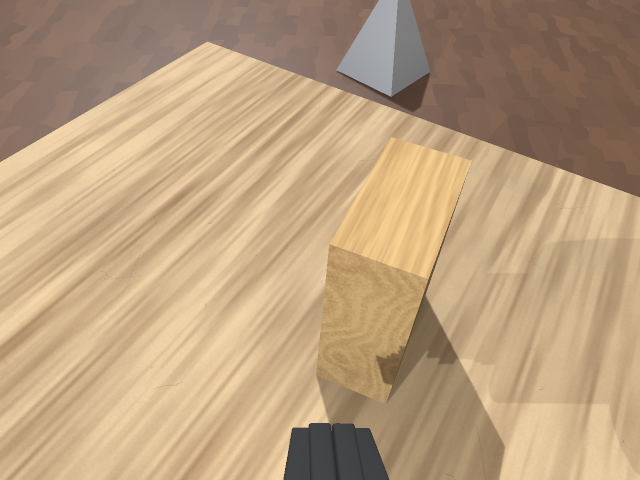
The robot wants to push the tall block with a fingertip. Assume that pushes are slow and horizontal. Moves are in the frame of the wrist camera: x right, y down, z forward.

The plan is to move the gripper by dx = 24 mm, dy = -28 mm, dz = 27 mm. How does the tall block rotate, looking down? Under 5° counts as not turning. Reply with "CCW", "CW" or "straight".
CCW

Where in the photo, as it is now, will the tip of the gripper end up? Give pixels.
(406, 321)

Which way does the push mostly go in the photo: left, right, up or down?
up

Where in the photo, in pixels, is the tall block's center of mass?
(388, 275)

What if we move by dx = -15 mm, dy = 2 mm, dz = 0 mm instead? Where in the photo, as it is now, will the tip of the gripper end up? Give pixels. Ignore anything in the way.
(268, 460)

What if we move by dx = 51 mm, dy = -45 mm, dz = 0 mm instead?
(537, 267)

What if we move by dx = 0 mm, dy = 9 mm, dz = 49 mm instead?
(327, 417)

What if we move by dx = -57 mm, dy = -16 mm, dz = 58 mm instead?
(169, 340)

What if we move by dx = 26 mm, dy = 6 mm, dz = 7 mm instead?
(428, 462)

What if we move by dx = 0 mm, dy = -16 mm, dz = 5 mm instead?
(329, 379)

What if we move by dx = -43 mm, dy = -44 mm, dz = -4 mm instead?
(151, 271)
